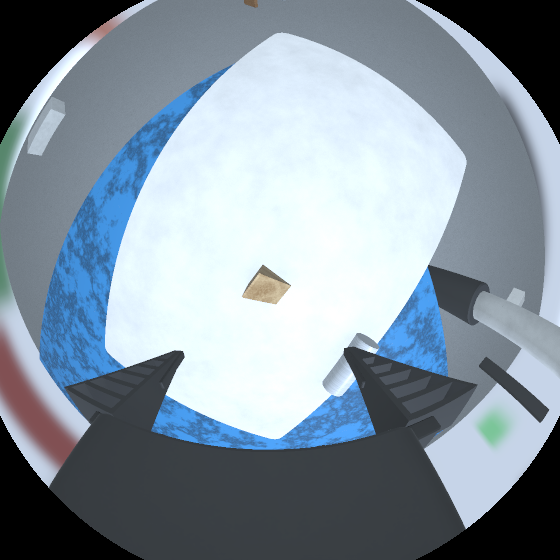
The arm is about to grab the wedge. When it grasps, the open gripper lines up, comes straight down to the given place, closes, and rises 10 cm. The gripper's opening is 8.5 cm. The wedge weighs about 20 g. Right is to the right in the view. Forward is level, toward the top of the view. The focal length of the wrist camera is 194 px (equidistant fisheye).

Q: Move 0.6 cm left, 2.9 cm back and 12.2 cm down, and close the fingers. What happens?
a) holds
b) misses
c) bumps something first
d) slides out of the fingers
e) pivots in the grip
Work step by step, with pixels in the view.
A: Open fingertips: (227, 313) and (300, 311)
Their height above the table: 2.2 cm
Way in: clear.
Between the pads: nothing. They close 1.1 cm to the side of it.
Answer: b
